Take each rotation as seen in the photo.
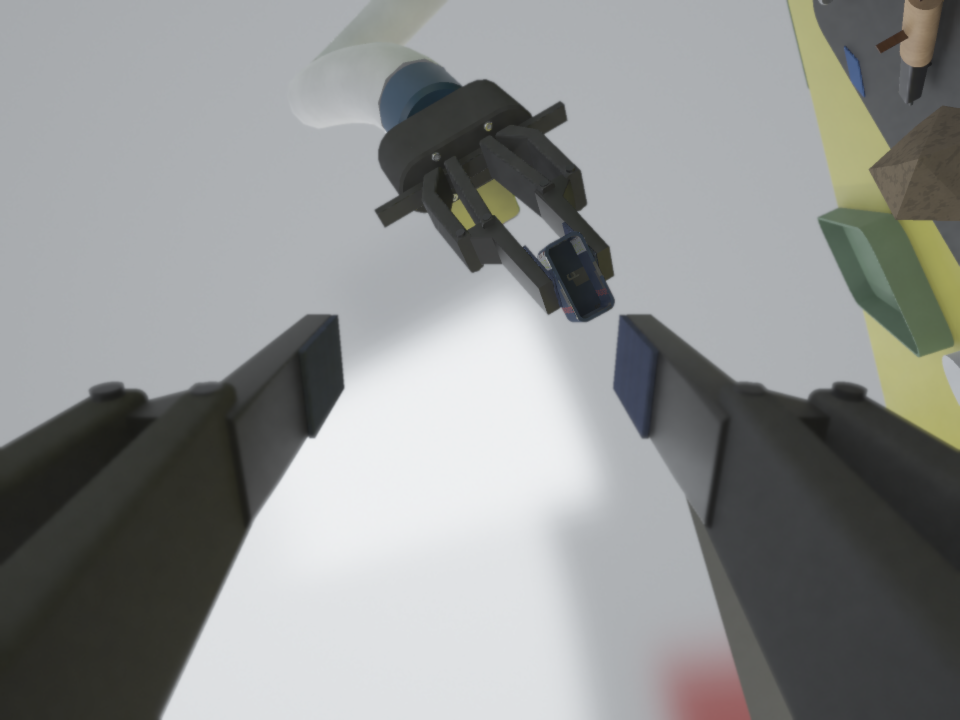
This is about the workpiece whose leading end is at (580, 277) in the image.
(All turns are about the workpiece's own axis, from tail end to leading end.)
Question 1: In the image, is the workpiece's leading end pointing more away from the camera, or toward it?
toward
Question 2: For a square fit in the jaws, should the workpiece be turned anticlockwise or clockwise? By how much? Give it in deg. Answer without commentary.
3° anticlockwise
